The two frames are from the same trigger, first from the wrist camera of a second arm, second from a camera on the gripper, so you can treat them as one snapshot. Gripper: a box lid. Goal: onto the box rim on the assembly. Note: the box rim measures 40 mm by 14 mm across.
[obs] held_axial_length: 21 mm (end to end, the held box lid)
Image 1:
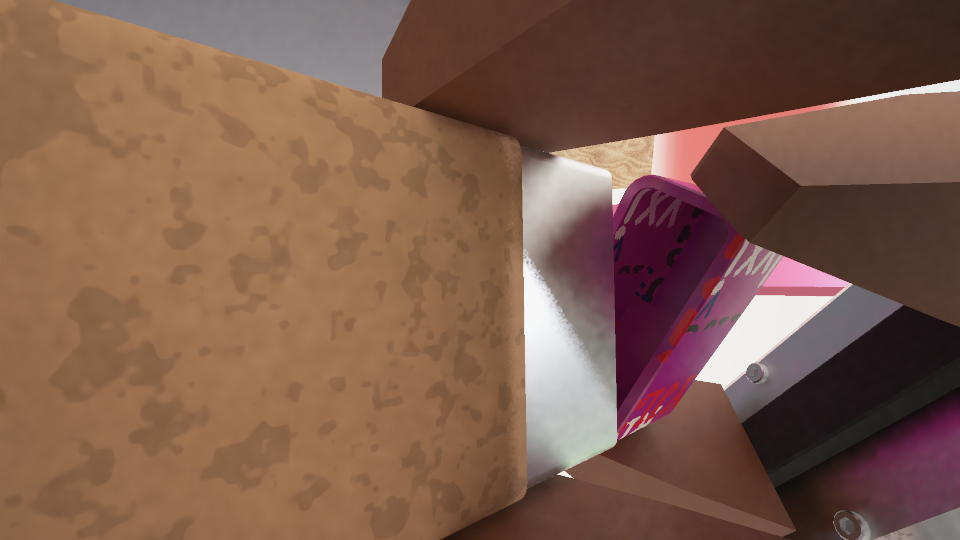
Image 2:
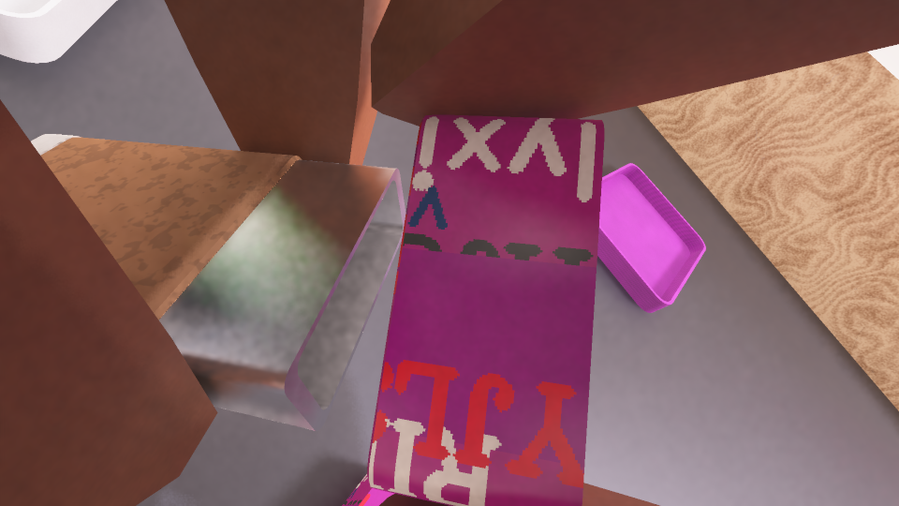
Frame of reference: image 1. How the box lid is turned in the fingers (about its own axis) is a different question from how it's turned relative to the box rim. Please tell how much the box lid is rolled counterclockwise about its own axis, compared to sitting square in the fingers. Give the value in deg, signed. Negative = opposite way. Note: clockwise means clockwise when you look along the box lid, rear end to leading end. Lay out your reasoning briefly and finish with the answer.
Across its leading end, its midline runs from x=576, y=288 to x=668, y=357
Square in the fingers, that would run from x=581, y=281 to x=661, y=365
So it's rolled about 10° clockwise
Answer: -10

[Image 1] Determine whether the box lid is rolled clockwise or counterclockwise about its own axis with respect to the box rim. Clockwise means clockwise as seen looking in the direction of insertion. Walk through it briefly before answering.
Across its leading end, its midline runs from x=576, y=288 to x=668, y=357
Matched to the box rim, that would run from x=570, y=316 to x=676, y=323
So it's rolled about 32° counterclockwise
Answer: counterclockwise

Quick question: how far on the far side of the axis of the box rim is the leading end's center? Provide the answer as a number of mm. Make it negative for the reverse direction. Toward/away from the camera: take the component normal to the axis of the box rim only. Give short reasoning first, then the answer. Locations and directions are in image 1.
Image 1: leading end at x=617, y=319, box rim at x=573, y=306
Image 2: leading end at x=413, y=291, box rim at x=364, y=279
Let g be the gap along the axis, d the offset away from image 1's camera, and s the offset downward in image 1
s ≈ 2.8 mm
In image 1 it looks 6.7 mm out along the axis: 0.6 g - 0.8 d + 0.03 s = 6.7
In image 2 it looks 6.5 mm out along the axis: 0.93 g + 0.26 d - 0.26 s = 6.5
Solving: g = 8.3 mm, d = -2.0 mm
Answer: -2.0

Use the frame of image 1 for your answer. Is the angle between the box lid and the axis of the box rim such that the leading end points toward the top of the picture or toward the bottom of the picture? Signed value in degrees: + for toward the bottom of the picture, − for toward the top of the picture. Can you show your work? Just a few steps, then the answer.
Leading end at x=617, y=319
20 mm back along its center line: x=676, y=309
If it were straight, that would be at x=675, y=312
The difference has a component of 3.0 px toward the top of the picture
At about 5.28 px/mm, that's 3.0 / 5.28 = 0.6 mm
Its rear end leans asin(0.6 / 20) = 2° that way, so its leading end points toward the bottom of the picture
Answer: 2

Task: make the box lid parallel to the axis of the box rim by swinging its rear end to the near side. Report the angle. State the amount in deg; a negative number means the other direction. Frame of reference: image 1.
-1
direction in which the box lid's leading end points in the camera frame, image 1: [-0.79, 0.03, -0.61]
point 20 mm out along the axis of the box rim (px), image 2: x=501, y=300
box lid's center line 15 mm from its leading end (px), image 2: x=527, y=305
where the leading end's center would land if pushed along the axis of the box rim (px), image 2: x=354, y=282
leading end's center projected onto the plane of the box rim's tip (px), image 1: x=586, y=323
